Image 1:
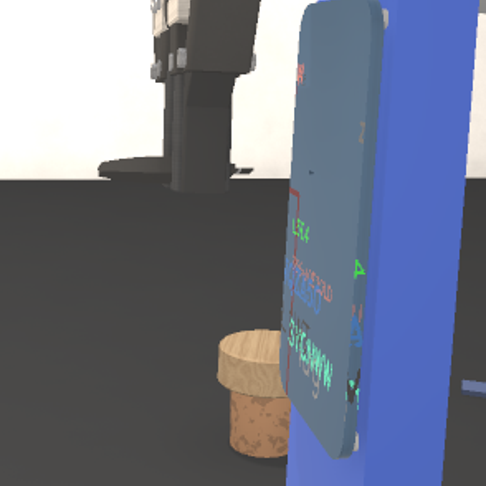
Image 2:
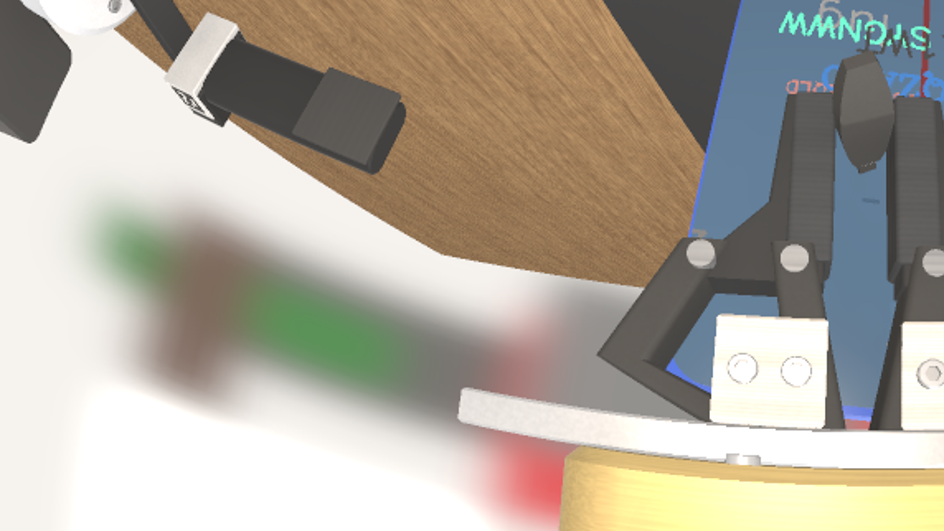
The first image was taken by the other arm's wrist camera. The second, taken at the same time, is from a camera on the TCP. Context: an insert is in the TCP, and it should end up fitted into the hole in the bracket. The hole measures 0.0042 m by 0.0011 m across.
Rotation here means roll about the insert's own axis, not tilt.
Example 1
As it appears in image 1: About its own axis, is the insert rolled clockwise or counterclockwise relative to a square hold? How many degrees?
Counterclockwise, 19.8°

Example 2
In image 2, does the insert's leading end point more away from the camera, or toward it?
Away
